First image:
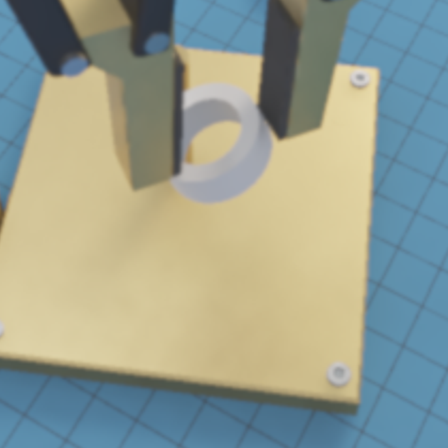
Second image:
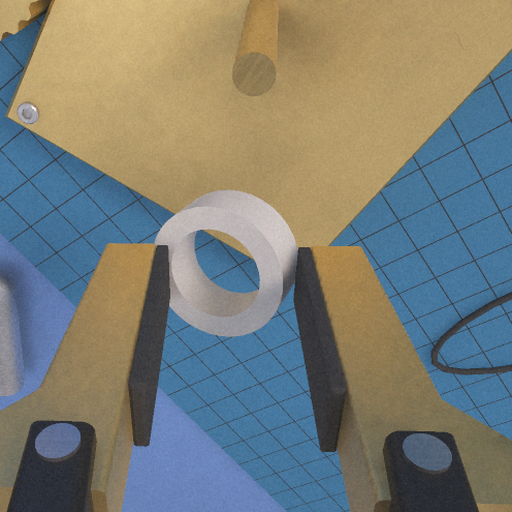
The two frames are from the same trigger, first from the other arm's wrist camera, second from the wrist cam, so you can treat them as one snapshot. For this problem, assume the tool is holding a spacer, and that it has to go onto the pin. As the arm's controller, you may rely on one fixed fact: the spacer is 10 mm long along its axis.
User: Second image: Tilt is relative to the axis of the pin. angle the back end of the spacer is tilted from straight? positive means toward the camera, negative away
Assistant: +7.8°
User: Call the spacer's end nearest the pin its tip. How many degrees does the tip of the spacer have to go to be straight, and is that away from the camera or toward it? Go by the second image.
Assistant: 7.8°, toward the camera
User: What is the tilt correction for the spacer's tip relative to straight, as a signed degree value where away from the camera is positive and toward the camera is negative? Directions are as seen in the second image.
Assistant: -7.8°
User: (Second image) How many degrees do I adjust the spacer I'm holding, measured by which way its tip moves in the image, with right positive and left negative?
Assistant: -18.3°
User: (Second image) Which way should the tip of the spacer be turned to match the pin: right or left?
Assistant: Left
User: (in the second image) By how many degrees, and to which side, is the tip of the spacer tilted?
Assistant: 18.3° to the right
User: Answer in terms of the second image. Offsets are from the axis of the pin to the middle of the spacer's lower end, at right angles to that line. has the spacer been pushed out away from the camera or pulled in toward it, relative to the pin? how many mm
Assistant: pushed out away from the camera, 31.3 mm
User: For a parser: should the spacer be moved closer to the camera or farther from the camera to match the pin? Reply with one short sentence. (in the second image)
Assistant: It should be moved closer to the camera.
